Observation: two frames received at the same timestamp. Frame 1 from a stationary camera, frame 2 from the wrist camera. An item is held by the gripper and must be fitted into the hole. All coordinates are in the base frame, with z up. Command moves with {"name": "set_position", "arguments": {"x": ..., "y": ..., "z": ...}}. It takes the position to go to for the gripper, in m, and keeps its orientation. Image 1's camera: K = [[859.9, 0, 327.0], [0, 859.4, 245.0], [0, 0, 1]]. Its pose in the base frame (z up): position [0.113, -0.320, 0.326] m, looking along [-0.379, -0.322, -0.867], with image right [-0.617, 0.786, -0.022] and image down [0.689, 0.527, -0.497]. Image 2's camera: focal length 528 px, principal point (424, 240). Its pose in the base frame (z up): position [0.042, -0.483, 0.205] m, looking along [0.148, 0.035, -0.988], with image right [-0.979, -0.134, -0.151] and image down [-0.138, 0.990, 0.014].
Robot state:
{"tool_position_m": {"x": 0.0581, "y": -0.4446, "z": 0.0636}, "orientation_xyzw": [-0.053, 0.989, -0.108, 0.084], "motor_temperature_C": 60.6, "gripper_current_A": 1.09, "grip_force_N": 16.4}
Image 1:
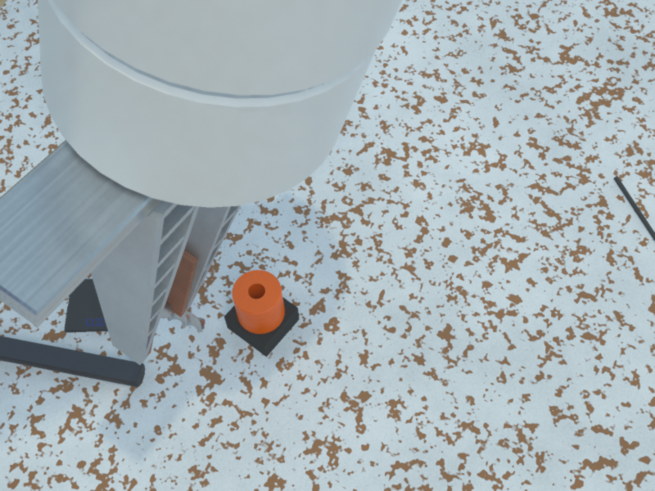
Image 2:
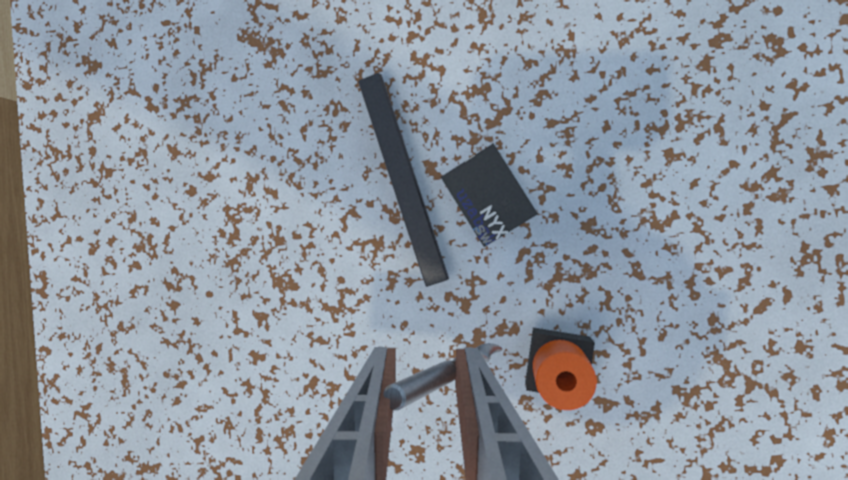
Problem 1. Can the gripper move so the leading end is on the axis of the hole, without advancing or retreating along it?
{"name": "set_position", "arguments": {"x": 0.0339, "y": -0.4378, "z": 0.0636}}
